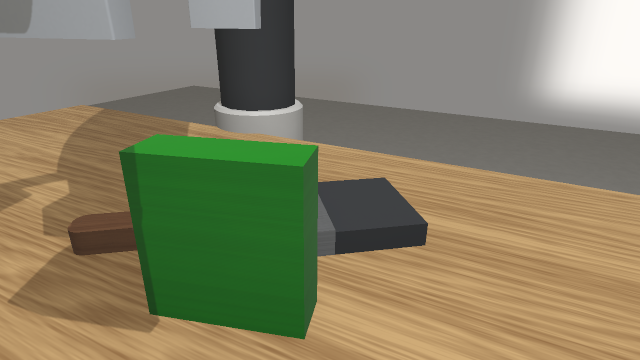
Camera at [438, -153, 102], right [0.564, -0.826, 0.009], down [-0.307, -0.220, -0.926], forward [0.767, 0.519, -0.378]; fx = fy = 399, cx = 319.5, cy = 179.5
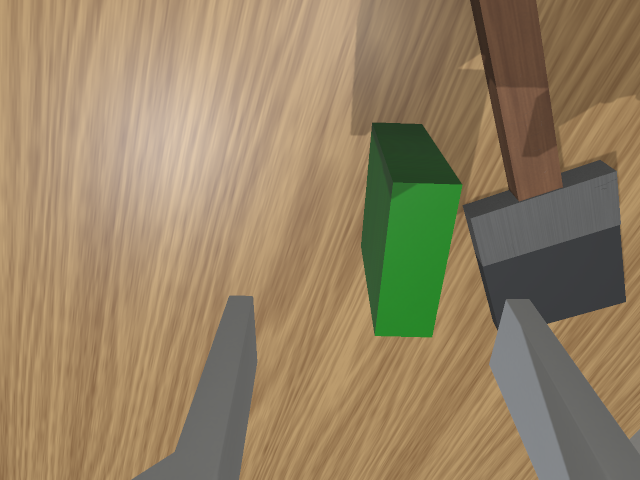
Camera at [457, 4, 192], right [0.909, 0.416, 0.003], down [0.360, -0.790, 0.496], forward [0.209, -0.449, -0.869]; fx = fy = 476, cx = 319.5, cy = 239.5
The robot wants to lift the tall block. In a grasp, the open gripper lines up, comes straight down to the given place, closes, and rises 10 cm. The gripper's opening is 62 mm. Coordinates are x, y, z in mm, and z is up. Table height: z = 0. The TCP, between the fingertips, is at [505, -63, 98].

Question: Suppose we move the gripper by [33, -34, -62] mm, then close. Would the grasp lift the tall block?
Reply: No

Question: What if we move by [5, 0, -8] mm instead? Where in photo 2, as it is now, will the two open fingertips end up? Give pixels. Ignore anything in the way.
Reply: [275, 316] and [501, 318]

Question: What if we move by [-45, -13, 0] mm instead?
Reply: [68, 309] and [318, 312]

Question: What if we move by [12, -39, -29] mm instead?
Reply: [257, 366] and [434, 368]

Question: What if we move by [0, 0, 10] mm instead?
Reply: [250, 360] and [511, 362]

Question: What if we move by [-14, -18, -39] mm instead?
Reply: [210, 278] and [393, 280]

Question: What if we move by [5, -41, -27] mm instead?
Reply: [234, 366] and [414, 368]

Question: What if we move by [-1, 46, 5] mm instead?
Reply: [329, 187] and [631, 192]
